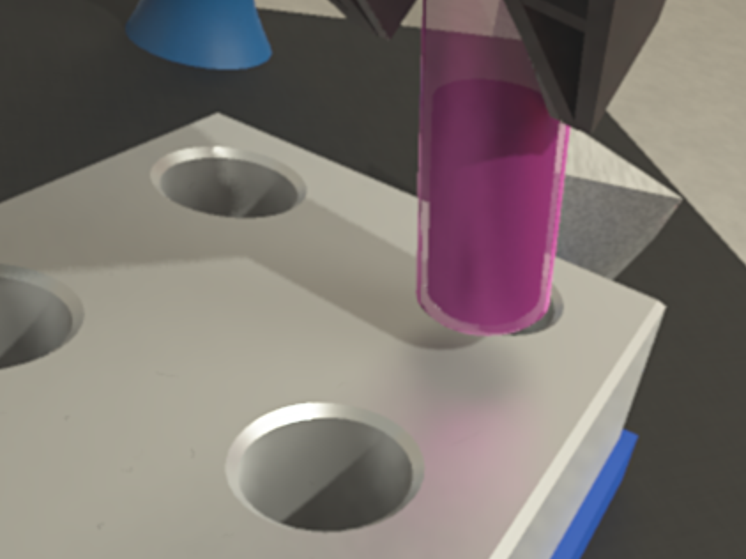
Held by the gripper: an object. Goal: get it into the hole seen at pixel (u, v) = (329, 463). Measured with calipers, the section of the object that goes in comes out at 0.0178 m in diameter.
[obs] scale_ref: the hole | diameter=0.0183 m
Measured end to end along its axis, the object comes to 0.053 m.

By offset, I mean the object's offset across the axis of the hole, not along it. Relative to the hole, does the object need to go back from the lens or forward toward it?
Forward toward the lens, 28.9 mm.

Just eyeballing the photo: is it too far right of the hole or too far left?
It's too far right.

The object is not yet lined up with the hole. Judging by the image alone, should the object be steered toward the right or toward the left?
Toward the left

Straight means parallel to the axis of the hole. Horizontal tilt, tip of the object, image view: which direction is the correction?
Left
